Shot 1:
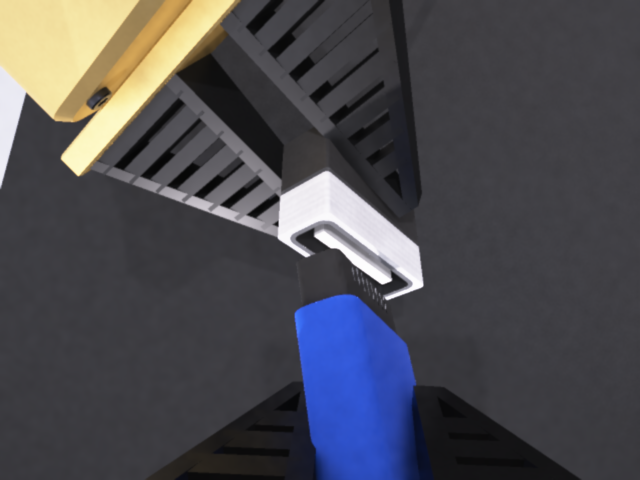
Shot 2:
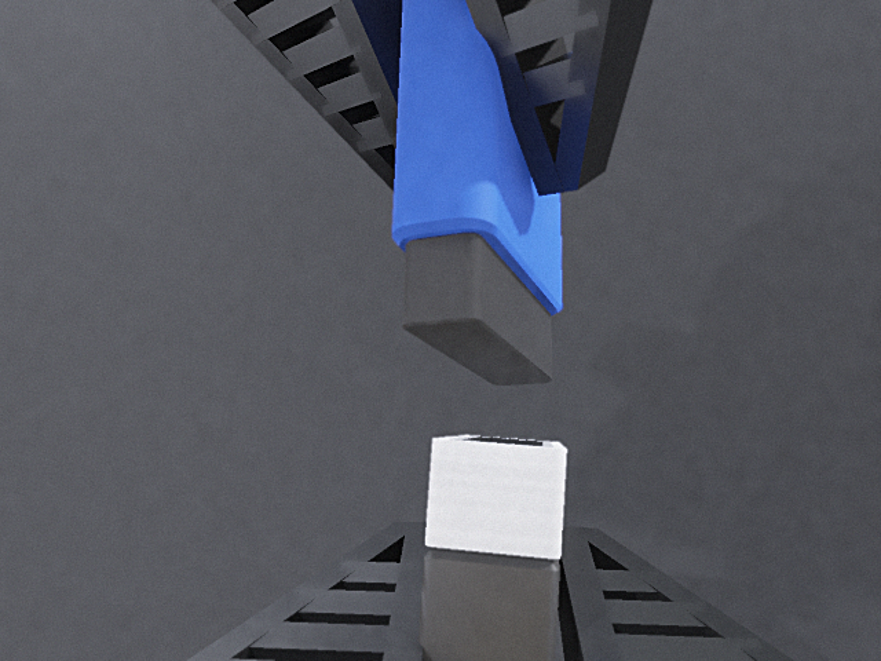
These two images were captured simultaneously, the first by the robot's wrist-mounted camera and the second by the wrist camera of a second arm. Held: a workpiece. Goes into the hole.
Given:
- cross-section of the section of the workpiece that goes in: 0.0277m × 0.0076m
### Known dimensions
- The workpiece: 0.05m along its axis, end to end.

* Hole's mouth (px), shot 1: (355, 263)
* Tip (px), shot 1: (347, 284)
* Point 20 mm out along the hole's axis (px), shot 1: (359, 359)
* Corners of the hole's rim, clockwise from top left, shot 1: (291, 238), (326, 221), (411, 285), (379, 297)
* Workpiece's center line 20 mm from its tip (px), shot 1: (369, 397)
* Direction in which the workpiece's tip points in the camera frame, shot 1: [-0.14, -0.85, 0.51]
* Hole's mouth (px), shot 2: (506, 441)
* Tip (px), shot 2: (486, 358)
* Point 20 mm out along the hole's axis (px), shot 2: (517, 263)
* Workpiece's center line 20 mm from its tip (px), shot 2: (488, 185)
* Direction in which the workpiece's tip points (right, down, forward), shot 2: [-0.02, 0.96, -0.27]
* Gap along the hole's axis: 8 mm
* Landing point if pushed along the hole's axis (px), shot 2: (481, 440)
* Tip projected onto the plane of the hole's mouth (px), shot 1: (346, 245)

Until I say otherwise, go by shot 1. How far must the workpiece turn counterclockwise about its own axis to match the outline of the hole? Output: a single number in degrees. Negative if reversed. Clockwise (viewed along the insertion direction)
15

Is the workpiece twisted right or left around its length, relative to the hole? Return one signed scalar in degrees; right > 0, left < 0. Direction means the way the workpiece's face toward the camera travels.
15

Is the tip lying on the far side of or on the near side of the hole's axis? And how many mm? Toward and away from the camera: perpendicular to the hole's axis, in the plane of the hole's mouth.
6 mm to the near side

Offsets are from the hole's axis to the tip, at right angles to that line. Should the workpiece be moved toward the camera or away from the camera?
away from the camera

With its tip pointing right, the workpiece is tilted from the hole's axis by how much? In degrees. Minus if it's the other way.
-8

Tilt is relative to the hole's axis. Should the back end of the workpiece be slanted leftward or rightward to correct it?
It should be slanted leftward.

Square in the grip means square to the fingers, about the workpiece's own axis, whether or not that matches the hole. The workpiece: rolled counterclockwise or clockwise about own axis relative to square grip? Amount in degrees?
22 degrees counterclockwise

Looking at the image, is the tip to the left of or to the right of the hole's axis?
Left

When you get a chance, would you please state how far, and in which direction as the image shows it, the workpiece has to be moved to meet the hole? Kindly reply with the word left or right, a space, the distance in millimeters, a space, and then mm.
right 2 mm

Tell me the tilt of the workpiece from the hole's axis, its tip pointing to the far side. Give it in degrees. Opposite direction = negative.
-5

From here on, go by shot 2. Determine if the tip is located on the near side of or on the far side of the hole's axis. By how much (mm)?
6 mm to the near side

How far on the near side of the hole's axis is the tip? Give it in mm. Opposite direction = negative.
6
